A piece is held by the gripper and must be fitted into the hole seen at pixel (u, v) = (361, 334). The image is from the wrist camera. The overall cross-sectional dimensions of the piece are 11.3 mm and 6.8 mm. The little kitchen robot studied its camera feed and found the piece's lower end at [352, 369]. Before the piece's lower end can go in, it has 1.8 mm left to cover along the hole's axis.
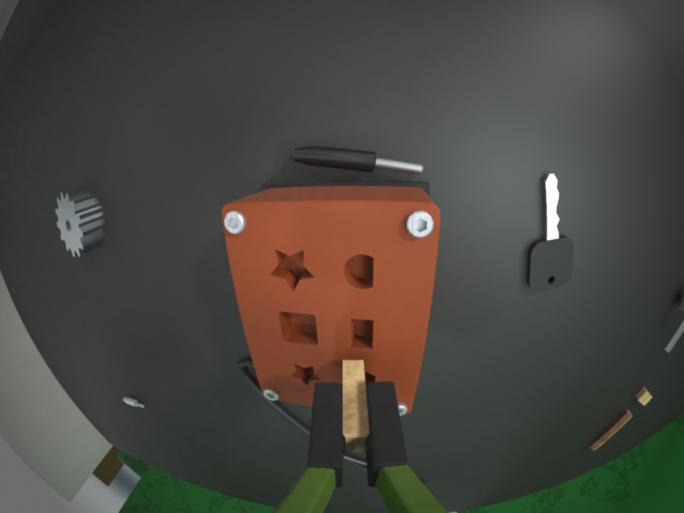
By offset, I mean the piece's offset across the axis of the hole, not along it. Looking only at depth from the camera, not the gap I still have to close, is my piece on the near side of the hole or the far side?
It's on the far side.
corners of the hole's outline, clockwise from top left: [350, 318], [373, 320], [372, 348], [351, 347]
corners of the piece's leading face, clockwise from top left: [344, 360], [360, 359], [359, 378], [344, 378]
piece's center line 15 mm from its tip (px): [353, 404]
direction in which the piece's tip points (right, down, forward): [0.00, -0.42, 0.91]
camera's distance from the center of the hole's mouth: 8.8 cm
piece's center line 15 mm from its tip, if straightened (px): [345, 403]
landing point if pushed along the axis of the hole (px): [353, 366]
